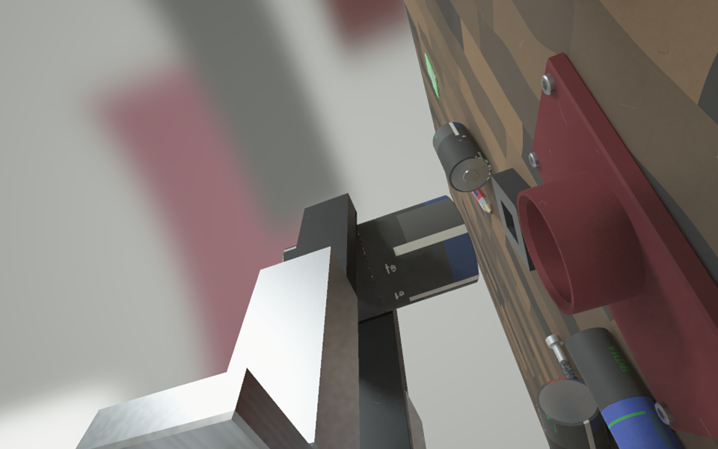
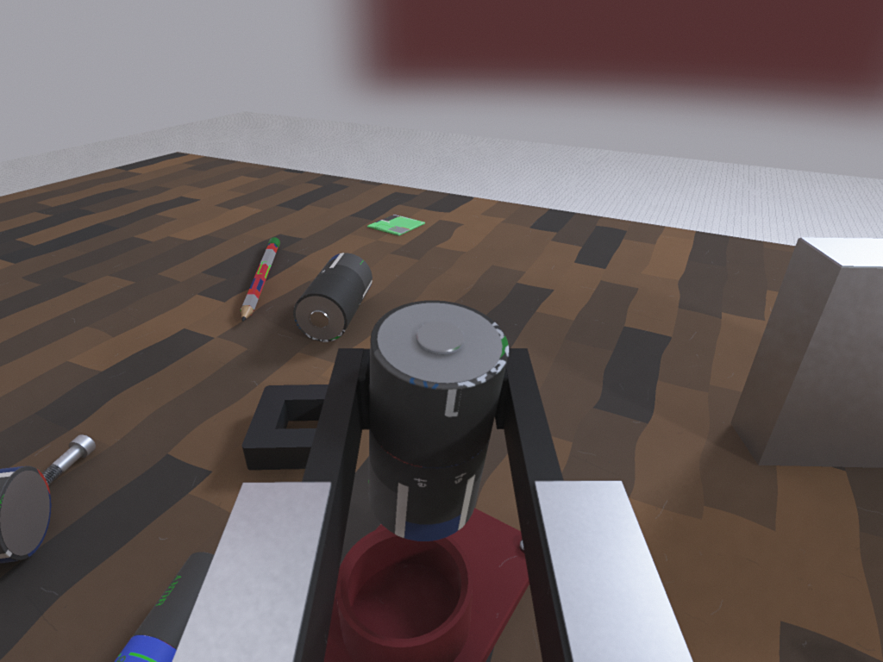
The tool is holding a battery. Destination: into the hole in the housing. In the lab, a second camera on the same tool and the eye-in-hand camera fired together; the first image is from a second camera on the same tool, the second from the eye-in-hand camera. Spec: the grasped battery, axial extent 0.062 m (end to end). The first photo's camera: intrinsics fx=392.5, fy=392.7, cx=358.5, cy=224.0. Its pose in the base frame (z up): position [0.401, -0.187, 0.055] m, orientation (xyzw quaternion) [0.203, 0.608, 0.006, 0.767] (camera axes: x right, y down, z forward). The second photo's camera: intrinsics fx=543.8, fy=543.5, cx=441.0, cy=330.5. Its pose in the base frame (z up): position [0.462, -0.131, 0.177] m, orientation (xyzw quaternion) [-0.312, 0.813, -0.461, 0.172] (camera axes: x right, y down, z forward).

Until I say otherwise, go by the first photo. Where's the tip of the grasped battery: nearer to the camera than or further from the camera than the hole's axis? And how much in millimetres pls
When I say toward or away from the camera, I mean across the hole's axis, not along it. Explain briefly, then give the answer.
The first photo: leading end at [460, 238], hole at [542, 251]
The second photo: leading end at [422, 492], hole at [404, 578]
Let g be the gap along the axis, d the offset away from the first photo's camera, and s the offset downward in the first photo
s ≈ -12.6 mm
In the first photo it looks 23.7 mm out along the axis: 0.98 g + 0.21 d + 0.01 s = 23.7
In the second photo it looks 23.6 mm out along the axis: 0.57 g + 0.68 d - 0.46 s = 23.6
Solving: g = 22.8 mm, d = 7.1 mm
=> 7.1 mm further
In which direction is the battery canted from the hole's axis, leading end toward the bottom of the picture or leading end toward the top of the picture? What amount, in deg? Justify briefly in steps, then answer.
Leading end at [460, 238]
30 mm back along its center line: [380, 264]
If it were straight, that would be at [381, 263]
The difference has a component of 1.4 px toward the bottom of the picture
At about 2.74 px/mm, that's 1.4 / 2.74 = 0.5 mm
Its rear end leans asin(0.5 / 30) = 1° that way, so its leading end points toward the top of the picture
=> 1° up
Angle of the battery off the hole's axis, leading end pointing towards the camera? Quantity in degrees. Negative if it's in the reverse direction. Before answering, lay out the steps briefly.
If it were straight, the battery would be seen about 87° from end-on
It's seen about 78° from end-on
Its rear end leans 87 - 78 = 9° nearer to the camera, so its leading end points further from the camera
=> -9
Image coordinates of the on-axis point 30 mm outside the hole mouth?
[452, 279]
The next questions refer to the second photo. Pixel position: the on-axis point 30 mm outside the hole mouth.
[401, 511]
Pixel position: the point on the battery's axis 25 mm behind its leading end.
[428, 438]
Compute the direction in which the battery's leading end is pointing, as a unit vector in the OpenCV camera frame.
[-0.09, 0.78, 0.62]
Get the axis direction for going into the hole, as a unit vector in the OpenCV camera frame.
[-0.01, 0.86, 0.52]
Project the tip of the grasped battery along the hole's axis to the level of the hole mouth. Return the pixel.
[423, 541]
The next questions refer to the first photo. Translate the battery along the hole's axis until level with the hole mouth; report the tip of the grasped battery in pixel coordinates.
[524, 217]
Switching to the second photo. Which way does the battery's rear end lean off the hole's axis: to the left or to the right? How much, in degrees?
4° right
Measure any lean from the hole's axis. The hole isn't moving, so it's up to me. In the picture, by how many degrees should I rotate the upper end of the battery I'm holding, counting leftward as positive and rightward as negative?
4°
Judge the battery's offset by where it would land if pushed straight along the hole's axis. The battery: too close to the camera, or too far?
Too far
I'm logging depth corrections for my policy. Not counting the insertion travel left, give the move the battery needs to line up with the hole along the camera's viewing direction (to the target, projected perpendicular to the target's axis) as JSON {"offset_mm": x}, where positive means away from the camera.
{"offset_mm": -13.1}
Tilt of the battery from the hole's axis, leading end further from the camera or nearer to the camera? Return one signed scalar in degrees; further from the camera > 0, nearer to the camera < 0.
8
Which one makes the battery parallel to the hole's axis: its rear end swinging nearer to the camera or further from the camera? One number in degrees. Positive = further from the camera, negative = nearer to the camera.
8
